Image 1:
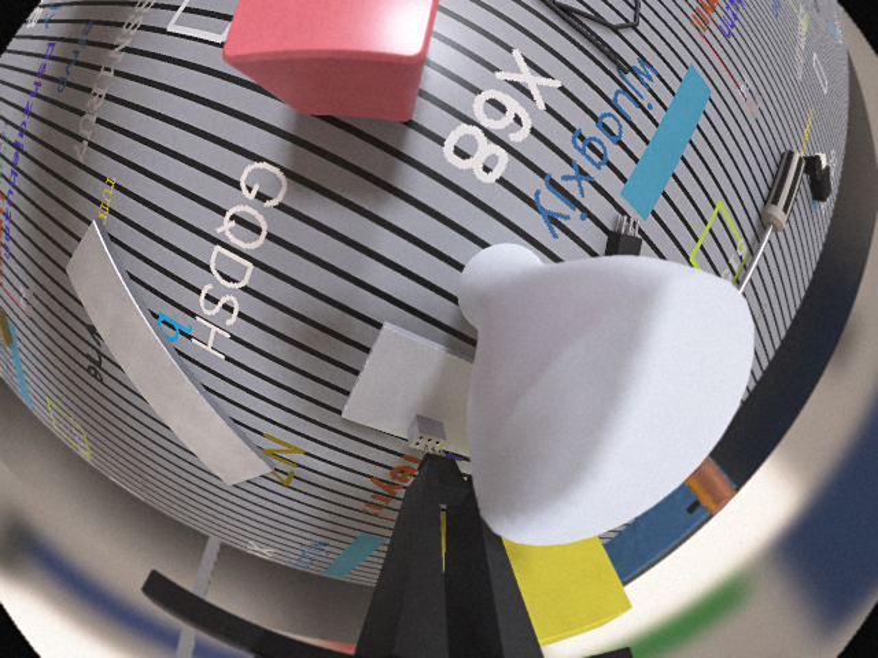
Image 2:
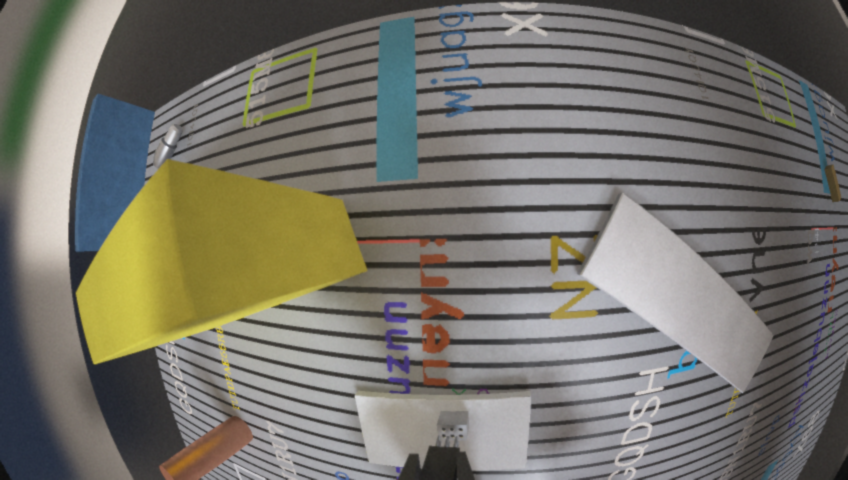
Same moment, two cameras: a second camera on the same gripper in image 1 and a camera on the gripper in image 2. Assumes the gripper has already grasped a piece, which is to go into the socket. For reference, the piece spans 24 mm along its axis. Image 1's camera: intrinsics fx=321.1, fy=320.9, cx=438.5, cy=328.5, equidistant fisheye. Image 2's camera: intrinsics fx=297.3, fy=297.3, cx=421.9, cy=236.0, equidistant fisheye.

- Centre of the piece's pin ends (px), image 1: (431,452)
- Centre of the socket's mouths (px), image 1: (427,443)
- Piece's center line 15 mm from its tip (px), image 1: (441,477)
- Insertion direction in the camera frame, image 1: [-0.12, -0.41, 0.90]
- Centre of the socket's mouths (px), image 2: (452,432)
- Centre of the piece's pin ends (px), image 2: (448,439)
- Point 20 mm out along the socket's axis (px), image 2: (445,464)
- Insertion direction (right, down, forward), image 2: [0.20, 0.00, 0.98]
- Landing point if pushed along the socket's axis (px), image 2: (449,433)
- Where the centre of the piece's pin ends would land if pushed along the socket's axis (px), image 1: (430,443)

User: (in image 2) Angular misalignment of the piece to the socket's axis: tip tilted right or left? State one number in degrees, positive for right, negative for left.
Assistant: 0.8

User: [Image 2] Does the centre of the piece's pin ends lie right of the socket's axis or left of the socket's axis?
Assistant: Left

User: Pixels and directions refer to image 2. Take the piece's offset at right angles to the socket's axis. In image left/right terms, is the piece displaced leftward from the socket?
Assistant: Yes

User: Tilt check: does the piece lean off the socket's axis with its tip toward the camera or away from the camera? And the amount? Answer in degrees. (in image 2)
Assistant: Toward, 10.9°

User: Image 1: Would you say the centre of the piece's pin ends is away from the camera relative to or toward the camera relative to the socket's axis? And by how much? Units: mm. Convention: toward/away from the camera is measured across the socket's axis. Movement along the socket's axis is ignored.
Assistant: Away, 0.4 mm
